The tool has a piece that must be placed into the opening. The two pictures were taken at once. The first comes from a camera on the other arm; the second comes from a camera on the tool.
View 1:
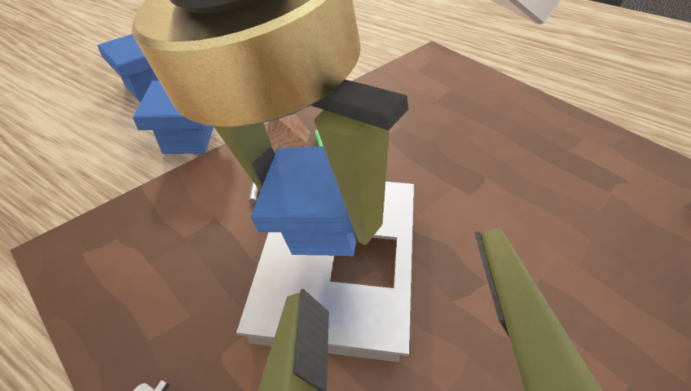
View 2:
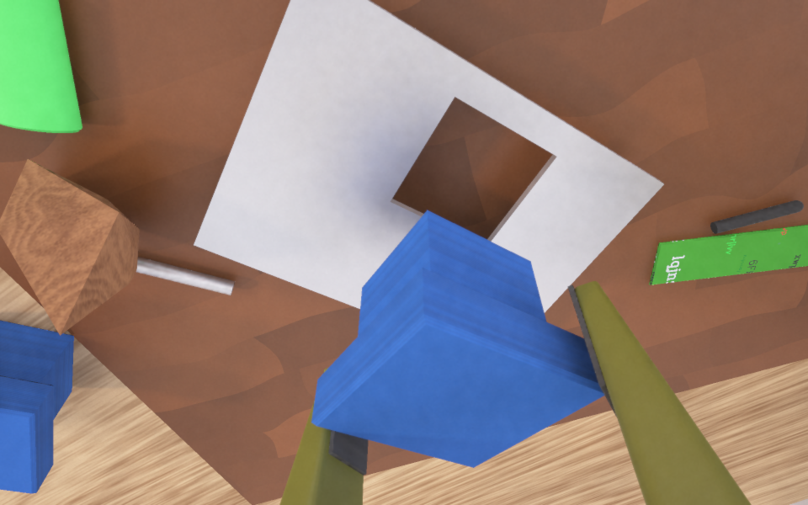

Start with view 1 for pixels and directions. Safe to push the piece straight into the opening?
Not yet. Swing the piece's back end 11° right, pivoting on its leading end. Shift the piece 19.3 mm right and 2.7 mm towards the camera. Then push it straight in.

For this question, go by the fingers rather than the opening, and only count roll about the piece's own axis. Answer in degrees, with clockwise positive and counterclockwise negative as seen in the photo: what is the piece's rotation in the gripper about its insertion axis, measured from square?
-29°

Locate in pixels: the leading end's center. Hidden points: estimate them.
(328, 231)

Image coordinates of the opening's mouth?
(364, 258)

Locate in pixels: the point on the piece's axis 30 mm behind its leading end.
(314, 192)

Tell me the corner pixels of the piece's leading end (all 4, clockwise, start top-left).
(307, 209), (359, 209), (352, 255), (295, 254)

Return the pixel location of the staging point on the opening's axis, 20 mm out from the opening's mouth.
(365, 235)

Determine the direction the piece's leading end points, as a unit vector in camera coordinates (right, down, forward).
[0.19, 0.67, 0.72]

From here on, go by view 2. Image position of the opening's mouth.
(472, 179)

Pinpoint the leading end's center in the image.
(443, 271)

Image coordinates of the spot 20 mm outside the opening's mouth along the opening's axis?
(486, 214)

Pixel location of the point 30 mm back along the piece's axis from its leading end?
(451, 370)

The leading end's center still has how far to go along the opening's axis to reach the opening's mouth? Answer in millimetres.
20.1 mm

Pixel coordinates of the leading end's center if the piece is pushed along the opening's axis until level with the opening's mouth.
(434, 231)

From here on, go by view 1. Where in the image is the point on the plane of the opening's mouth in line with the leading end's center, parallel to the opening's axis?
(329, 254)
